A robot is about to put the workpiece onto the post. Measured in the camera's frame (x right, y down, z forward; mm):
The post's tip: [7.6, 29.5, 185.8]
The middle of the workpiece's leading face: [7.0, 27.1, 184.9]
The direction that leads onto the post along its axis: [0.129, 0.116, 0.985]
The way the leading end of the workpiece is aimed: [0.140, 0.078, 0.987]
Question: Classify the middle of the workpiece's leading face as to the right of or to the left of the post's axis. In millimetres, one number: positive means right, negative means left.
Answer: -1

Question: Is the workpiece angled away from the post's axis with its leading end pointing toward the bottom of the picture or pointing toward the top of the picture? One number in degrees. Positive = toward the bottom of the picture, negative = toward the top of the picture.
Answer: -2

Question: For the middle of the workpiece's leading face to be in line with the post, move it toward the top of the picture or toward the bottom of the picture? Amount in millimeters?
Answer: 2 mm down

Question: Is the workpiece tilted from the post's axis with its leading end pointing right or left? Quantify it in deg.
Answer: 1° right
